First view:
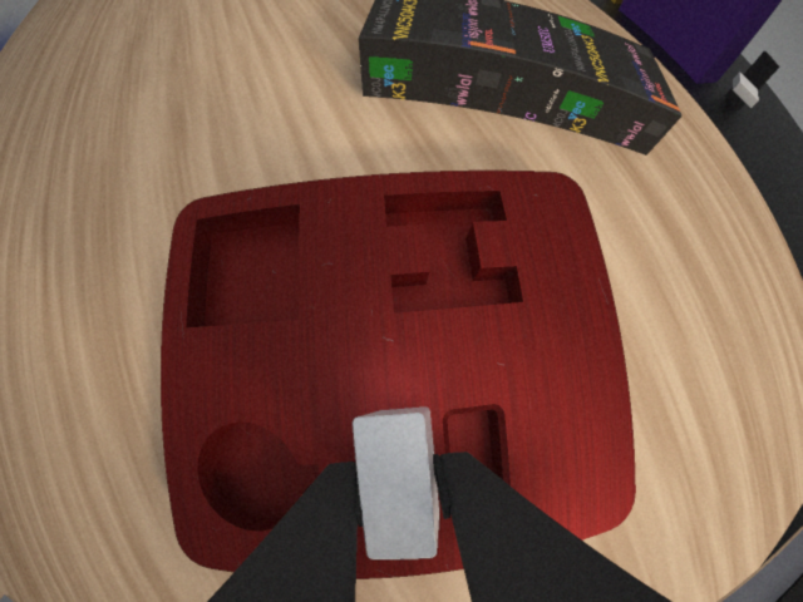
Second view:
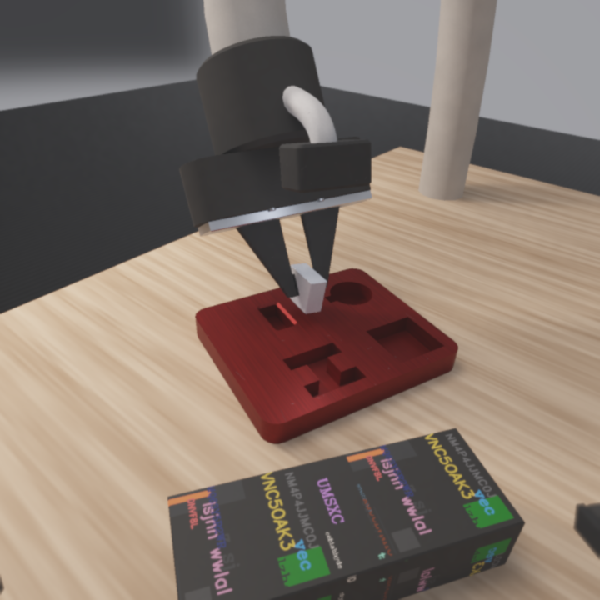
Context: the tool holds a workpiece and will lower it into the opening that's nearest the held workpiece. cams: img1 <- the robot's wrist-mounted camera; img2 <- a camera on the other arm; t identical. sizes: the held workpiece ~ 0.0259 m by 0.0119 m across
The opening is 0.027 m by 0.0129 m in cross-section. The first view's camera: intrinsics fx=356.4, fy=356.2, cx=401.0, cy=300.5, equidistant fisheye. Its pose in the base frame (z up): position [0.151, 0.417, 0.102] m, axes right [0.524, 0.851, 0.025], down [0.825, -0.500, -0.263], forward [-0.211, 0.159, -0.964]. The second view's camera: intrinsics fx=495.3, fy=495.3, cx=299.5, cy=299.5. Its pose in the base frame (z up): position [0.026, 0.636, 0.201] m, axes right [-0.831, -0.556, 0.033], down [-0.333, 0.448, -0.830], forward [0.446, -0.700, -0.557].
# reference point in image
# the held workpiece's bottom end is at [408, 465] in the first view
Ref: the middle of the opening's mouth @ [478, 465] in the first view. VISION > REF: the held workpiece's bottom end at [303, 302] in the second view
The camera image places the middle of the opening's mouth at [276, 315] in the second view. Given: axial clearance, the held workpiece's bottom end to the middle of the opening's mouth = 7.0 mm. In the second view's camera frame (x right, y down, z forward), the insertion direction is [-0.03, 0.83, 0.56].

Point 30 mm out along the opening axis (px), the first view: [520, 496]
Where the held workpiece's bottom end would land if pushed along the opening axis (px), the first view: [406, 459]
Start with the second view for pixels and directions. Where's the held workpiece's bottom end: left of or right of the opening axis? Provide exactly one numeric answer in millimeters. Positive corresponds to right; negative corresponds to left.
16.9
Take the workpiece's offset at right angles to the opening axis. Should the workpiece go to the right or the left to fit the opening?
It should go to the left.
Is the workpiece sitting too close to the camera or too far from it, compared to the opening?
Too far
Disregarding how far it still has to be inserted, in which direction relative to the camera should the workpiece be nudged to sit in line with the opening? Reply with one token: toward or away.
toward
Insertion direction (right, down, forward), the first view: [-0.03, 0.26, 0.96]
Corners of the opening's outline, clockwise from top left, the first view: [447, 415], [498, 408], [506, 510], [456, 519]
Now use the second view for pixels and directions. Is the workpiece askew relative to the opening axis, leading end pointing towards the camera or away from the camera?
Towards
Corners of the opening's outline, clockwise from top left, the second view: [258, 307], [275, 302], [295, 323], [277, 329]
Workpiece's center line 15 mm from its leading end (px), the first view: [399, 481]
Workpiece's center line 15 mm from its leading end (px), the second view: [306, 281]
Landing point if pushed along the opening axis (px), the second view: [302, 311]
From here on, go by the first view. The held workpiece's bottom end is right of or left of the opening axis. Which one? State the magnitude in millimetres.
17.6 mm left
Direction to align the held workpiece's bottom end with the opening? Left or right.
Right
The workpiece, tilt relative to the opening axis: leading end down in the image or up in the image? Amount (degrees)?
0.9 degrees up
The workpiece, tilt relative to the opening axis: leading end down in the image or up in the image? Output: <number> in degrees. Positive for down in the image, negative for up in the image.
-0.9
